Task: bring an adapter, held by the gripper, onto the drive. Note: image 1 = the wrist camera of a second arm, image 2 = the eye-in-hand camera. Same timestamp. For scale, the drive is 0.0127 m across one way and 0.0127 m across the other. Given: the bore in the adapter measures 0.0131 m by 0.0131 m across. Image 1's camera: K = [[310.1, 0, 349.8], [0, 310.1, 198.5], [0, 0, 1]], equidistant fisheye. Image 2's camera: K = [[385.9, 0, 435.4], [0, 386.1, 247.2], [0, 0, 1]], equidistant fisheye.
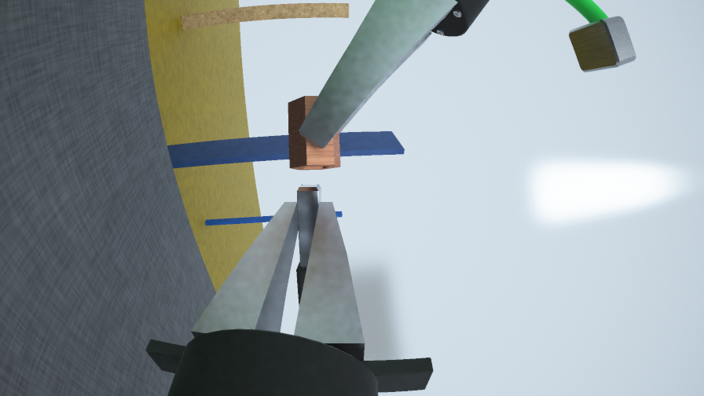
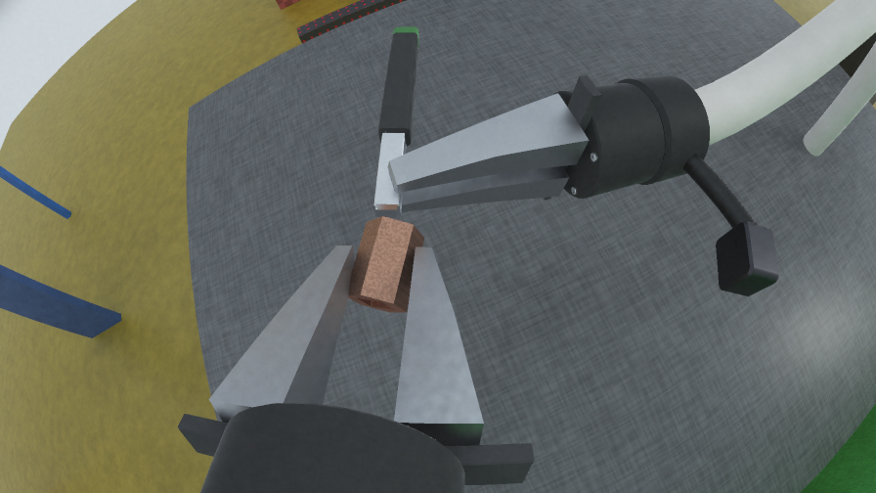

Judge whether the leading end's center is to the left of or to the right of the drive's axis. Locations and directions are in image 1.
right
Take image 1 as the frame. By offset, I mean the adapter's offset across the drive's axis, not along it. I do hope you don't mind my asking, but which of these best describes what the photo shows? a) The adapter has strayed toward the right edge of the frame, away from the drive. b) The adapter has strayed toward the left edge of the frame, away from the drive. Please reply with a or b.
a
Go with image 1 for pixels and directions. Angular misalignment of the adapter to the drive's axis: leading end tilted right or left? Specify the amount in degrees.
1° right
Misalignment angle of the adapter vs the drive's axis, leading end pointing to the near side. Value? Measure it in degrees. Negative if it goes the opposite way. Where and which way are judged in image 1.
+11
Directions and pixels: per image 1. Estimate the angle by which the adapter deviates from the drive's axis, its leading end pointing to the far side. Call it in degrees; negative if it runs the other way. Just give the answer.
-11
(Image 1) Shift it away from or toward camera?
Away
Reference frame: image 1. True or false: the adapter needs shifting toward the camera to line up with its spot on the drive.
False
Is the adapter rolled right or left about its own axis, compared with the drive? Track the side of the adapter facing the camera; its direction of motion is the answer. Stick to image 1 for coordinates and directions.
right
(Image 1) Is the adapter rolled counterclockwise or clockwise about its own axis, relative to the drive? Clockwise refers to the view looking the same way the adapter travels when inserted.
counterclockwise
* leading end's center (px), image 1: (315, 167)
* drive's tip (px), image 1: (309, 185)
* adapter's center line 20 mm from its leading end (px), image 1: (314, 132)
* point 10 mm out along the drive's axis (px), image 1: (308, 168)
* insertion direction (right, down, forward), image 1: [0.00, 0.98, 0.20]
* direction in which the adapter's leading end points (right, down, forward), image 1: [0.05, 1.00, 0.01]
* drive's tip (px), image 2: (387, 213)
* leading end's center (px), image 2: (395, 229)
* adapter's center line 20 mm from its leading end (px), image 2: (385, 269)
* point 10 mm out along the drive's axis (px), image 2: (385, 232)
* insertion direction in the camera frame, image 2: [0.02, -0.92, 0.40]
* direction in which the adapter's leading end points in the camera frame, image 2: [0.21, -0.92, 0.34]
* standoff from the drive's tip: 10.8 mm
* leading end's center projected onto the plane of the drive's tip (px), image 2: (397, 209)
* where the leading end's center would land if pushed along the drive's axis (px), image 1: (315, 187)
